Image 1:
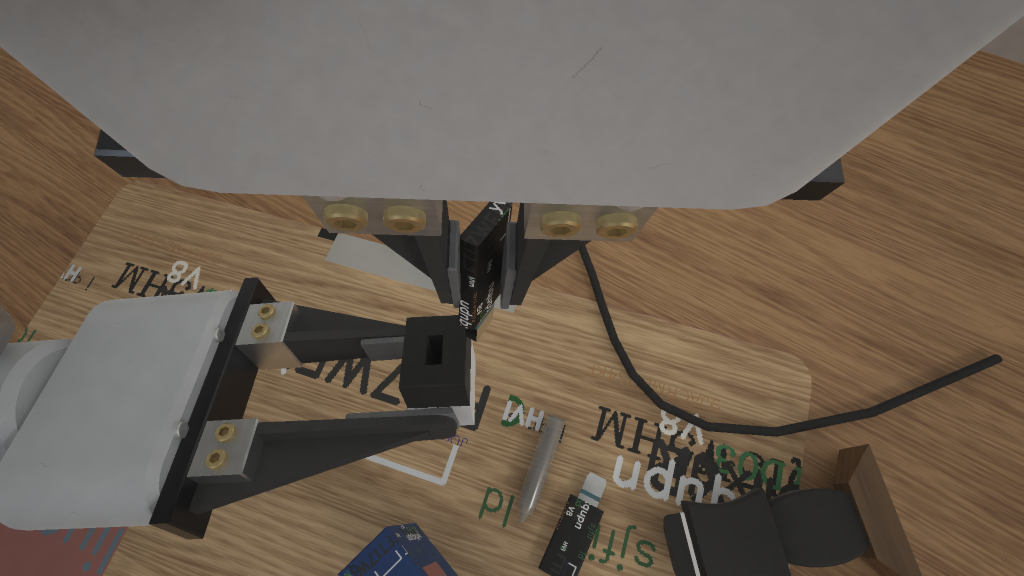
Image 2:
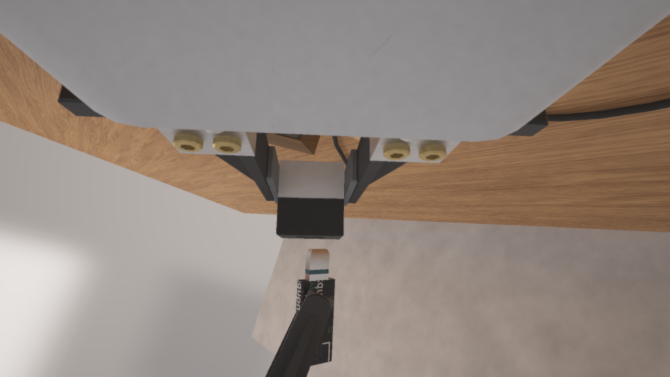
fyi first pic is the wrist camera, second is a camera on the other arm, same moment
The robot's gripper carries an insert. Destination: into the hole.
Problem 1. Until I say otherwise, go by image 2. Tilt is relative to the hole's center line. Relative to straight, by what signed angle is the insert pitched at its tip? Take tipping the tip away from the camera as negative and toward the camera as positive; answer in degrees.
+7.6°
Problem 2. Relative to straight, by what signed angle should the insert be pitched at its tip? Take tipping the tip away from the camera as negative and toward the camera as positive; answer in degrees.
-7.6°
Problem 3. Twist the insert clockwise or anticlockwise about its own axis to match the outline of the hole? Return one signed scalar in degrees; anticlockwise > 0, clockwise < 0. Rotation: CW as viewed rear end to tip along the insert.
30.6
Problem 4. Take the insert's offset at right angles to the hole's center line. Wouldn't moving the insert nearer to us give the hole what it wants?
Yes
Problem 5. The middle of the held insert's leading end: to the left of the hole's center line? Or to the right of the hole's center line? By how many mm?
Right, 3.2 mm
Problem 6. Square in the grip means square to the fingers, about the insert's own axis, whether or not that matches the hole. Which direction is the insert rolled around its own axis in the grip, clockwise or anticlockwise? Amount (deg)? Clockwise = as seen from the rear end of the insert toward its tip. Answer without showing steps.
Clockwise, 29.9 degrees
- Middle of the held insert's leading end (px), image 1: (478,330)
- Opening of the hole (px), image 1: (434,348)
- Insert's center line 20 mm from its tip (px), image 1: (481,289)
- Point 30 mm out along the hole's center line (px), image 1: (415,286)
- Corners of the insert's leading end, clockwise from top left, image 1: (480,319), (489,324), (476,342), (467,337)
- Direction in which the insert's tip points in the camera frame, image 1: [-0.09, 0.60, 0.79]
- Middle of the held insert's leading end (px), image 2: (318,249)
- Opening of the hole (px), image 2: (310,237)
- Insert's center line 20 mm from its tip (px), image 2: (315,297)
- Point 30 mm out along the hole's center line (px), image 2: (307,319)
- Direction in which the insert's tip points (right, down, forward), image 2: [0.04, -1.00, 0.08]
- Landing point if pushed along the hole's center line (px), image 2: (318,239)
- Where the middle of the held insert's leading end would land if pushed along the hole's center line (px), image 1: (480,337)
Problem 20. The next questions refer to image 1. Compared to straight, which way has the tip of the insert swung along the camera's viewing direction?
Away from the camera
